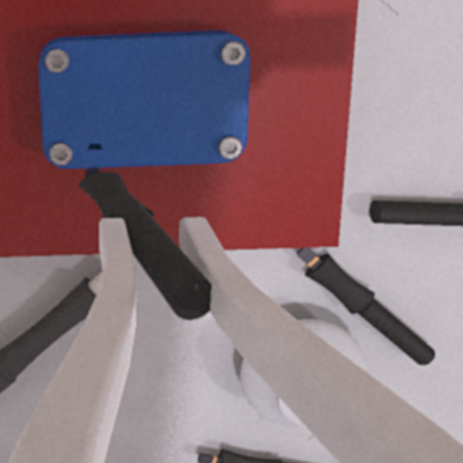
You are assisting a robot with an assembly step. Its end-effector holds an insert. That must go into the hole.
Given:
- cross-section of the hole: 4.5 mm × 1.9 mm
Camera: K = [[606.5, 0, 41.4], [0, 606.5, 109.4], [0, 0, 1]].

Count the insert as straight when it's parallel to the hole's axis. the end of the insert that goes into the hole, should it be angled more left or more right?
right
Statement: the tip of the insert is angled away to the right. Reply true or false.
false
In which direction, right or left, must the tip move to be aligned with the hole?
Right
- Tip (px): (91, 170)
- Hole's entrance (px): (94, 146)
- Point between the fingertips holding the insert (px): (151, 232)
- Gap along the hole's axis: 23.1 mm
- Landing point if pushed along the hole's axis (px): (87, 143)
